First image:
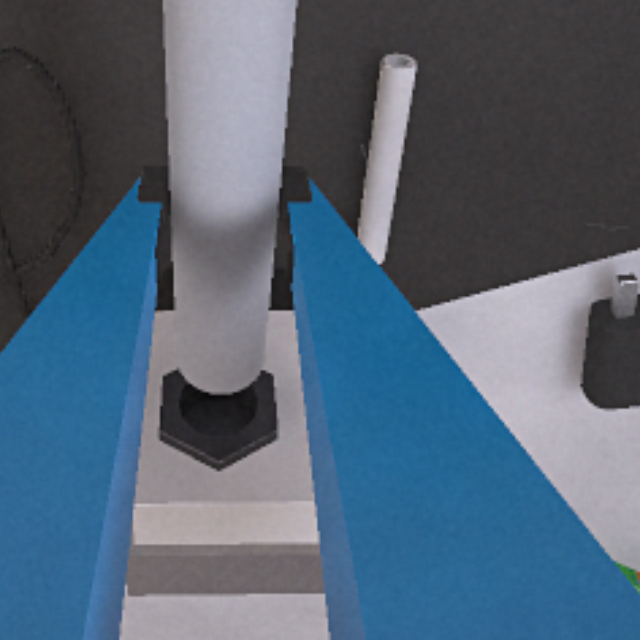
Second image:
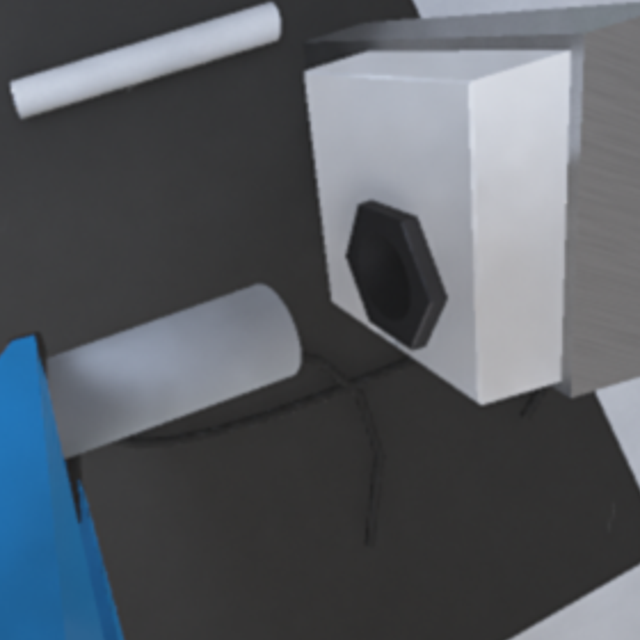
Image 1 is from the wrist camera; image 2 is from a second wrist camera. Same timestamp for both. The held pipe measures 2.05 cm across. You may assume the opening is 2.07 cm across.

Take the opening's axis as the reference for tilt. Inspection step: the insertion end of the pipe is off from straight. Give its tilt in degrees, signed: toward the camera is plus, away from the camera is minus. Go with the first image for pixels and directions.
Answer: -7°

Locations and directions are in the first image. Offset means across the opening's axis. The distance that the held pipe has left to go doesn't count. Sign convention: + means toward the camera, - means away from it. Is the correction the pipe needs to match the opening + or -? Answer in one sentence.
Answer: The correction is -.

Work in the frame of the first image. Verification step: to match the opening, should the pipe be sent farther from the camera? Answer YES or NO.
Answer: YES

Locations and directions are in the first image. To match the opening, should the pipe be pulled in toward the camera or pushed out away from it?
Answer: Pushed out
